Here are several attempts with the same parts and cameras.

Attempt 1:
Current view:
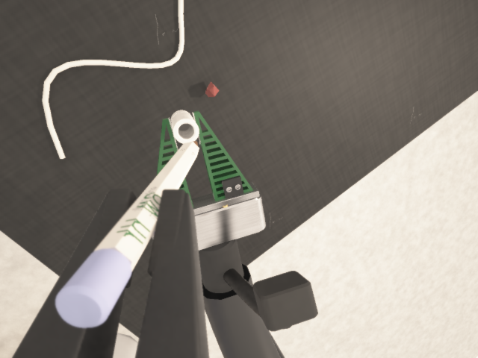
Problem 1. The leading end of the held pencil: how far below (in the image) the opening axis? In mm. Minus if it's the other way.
0
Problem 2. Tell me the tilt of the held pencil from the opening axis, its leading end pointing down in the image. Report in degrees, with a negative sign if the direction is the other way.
+1.4

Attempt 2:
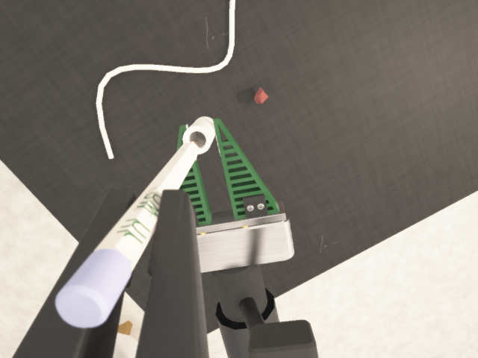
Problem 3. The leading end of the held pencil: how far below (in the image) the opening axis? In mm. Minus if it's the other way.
0
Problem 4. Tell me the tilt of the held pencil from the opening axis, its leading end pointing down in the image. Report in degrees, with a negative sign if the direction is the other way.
0.0
